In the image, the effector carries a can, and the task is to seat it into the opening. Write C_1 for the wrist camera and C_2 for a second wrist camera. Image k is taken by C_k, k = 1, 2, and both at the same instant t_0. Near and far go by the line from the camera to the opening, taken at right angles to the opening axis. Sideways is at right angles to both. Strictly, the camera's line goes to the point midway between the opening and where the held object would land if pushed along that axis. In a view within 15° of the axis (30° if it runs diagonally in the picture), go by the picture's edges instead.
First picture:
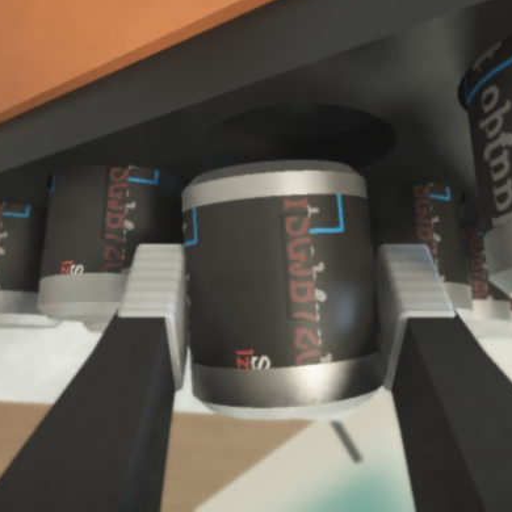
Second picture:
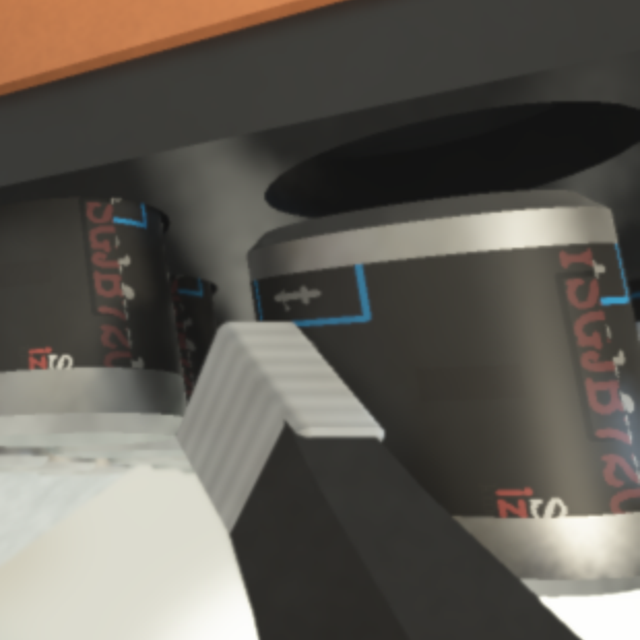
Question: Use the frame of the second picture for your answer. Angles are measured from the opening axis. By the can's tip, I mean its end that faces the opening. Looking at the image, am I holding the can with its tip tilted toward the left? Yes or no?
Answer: No

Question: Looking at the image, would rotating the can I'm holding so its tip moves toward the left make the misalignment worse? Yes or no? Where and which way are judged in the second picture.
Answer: No

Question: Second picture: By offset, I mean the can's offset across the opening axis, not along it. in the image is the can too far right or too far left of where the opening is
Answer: too far left

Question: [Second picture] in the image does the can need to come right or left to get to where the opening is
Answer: right

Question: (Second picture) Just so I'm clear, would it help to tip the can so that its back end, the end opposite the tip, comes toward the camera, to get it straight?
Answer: Yes

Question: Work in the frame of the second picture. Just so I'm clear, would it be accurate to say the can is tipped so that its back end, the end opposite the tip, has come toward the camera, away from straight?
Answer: No

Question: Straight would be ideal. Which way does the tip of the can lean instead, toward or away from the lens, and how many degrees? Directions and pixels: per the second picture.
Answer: Toward the lens, 9°
